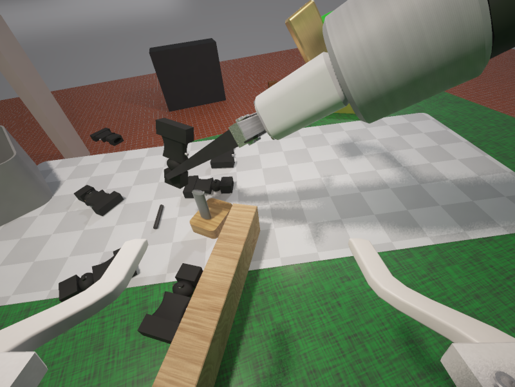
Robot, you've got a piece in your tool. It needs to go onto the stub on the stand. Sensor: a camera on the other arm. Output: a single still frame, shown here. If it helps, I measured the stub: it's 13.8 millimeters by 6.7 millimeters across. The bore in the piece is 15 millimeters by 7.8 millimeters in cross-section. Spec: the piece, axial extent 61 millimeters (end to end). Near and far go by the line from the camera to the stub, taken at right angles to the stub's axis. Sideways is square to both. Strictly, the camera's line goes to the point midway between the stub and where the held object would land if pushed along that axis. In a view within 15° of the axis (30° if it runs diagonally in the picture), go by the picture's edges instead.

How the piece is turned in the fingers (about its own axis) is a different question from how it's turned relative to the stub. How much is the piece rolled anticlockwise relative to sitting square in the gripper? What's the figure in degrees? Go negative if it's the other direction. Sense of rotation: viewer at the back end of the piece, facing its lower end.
0.0
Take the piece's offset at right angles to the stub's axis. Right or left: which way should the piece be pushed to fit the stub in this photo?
It should be pushed to the right.
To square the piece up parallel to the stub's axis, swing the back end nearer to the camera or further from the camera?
Nearer
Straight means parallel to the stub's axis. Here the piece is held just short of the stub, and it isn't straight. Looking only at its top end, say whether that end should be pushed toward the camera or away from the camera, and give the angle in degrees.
Toward the camera, 3.5°
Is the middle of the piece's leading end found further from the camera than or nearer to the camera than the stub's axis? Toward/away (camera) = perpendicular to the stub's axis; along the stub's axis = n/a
Further
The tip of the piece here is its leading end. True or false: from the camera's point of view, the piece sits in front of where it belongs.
False
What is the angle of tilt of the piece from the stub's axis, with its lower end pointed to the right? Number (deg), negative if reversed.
-16.4
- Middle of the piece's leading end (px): [176, 183]
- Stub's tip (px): [197, 191]
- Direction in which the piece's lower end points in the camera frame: [-0.15, 0.84, 0.53]
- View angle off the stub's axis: 51.5°
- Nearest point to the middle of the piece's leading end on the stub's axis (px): [196, 187]
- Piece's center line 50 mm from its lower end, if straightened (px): [158, 138]
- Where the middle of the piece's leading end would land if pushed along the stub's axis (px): [177, 186]
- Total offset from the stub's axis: 23.5 mm
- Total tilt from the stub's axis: 16.7°
